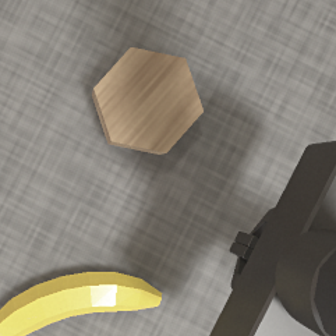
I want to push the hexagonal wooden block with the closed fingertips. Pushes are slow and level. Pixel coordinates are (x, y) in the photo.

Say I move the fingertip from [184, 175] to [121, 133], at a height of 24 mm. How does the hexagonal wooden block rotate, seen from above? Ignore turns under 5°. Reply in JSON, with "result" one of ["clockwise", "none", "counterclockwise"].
{"result": "clockwise"}
